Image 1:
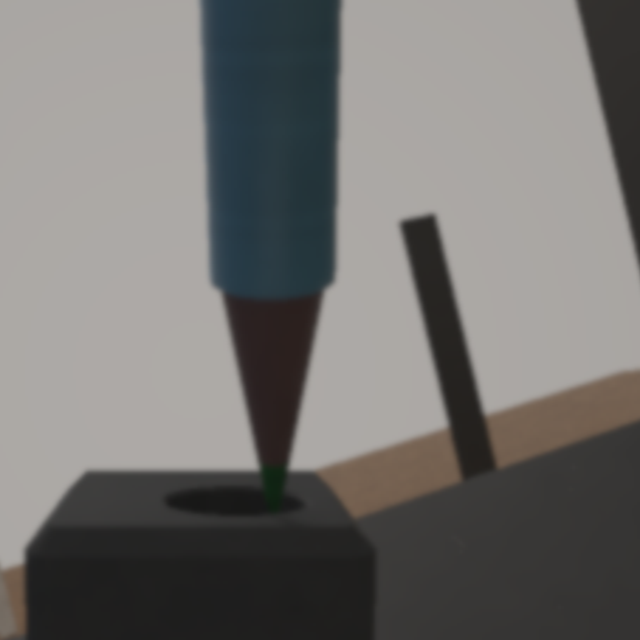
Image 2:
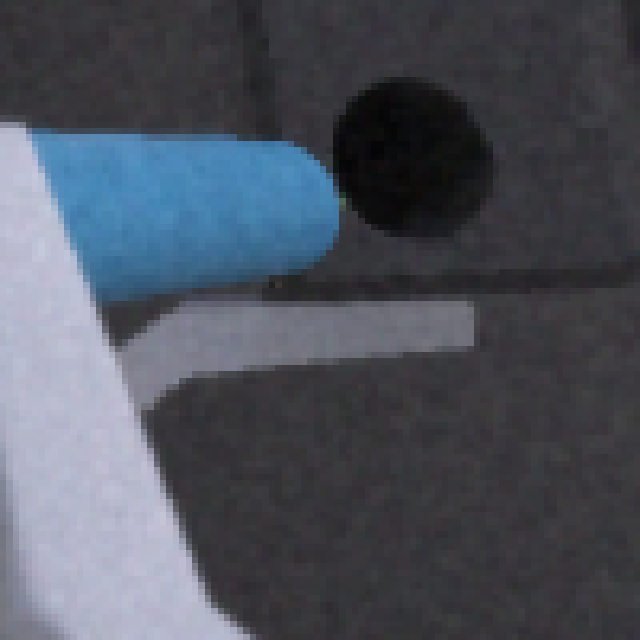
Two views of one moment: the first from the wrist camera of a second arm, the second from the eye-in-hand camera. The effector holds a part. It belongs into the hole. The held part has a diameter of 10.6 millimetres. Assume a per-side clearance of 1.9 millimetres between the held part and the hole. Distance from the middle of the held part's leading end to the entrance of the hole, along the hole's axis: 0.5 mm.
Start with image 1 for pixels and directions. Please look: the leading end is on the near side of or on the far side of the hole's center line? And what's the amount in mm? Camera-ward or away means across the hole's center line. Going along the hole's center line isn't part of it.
6.9 mm to the near side
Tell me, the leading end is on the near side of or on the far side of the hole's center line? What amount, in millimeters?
6.9 mm to the near side
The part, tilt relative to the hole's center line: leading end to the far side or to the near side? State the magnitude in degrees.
20° to the far side
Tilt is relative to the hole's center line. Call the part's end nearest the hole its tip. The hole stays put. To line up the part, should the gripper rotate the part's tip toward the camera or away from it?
Rotate the tip 20° toward the camera.
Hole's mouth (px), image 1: [236, 499]
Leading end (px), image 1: [274, 510]
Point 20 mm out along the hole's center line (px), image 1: [236, 303]
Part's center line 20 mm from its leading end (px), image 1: [272, 310]
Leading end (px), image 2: [339, 202]
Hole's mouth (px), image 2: [410, 160]
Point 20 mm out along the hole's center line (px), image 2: [448, 164]
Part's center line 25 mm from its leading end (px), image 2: [269, 206]
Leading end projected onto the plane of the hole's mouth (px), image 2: [338, 201]
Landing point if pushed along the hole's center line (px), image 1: [274, 515]
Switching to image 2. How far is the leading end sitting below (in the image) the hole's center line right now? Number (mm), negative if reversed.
+3.7
